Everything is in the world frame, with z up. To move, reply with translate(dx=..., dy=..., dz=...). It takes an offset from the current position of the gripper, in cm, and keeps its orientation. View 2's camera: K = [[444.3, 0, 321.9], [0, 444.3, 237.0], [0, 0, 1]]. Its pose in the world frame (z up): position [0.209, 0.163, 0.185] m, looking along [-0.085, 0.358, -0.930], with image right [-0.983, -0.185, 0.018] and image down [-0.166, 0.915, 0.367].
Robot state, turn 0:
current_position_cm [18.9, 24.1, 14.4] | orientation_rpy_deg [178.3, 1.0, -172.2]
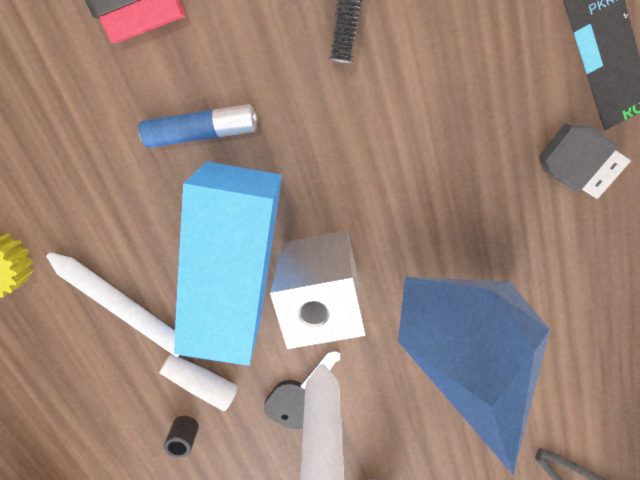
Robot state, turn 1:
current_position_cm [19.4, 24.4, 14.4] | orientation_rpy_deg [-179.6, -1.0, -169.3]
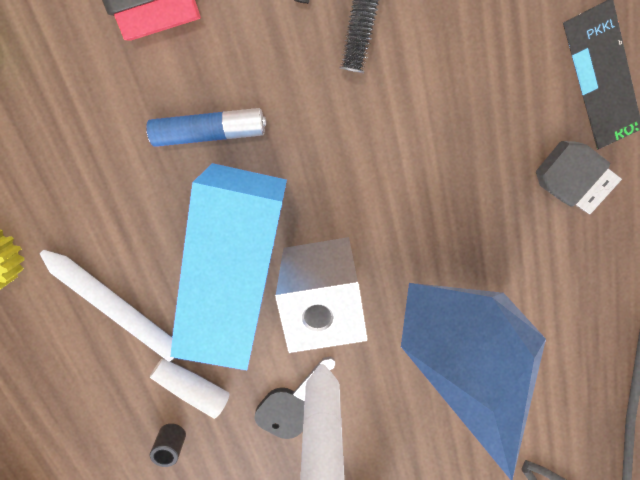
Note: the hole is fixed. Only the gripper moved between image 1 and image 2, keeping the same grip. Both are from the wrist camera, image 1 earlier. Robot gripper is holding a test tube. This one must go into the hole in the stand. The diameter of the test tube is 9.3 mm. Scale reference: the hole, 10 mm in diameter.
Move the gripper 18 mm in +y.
translate(dx=0.0, dy=1.8, dz=0.0)
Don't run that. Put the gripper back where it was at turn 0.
translate(dx=-0.5, dy=-0.3, dz=0.0)
